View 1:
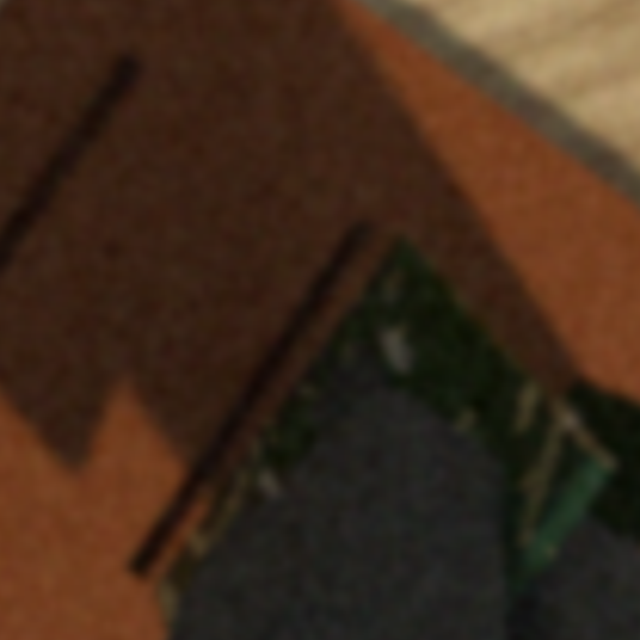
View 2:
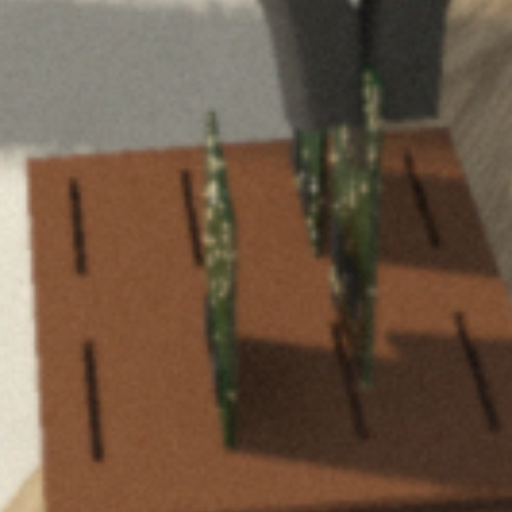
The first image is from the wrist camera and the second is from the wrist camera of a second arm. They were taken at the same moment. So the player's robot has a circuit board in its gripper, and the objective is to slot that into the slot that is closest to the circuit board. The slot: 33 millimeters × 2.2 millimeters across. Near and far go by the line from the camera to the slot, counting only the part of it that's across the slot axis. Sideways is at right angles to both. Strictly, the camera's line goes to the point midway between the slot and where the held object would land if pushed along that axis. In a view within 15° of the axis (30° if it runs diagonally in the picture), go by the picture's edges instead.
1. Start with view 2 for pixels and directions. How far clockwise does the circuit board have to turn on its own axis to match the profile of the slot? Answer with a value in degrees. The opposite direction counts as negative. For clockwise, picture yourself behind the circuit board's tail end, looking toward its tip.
1
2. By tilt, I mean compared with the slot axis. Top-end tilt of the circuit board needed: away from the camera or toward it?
The top end needs tilting 10° toward the camera.
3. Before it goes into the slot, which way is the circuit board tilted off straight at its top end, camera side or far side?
Far side
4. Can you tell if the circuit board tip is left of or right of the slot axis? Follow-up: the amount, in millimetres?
Left, 0.1 mm
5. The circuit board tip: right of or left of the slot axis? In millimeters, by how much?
Left, 0.1 mm
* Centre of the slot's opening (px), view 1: (253, 395)
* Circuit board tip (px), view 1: (285, 412)
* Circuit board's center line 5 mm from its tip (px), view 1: (295, 432)
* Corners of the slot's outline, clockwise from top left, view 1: (357, 214), (378, 229), (146, 583), (123, 568)
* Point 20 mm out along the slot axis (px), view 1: (320, 436)
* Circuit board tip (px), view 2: (350, 341)
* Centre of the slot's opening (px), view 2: (348, 379)
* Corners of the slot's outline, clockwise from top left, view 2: (329, 321), (340, 320), (370, 440), (357, 441)
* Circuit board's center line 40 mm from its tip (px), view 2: (356, 132)
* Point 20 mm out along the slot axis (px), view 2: (354, 292)
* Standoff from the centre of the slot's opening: 9.0 mm
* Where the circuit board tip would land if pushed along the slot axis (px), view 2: (348, 379)
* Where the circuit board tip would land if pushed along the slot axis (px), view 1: (256, 395)
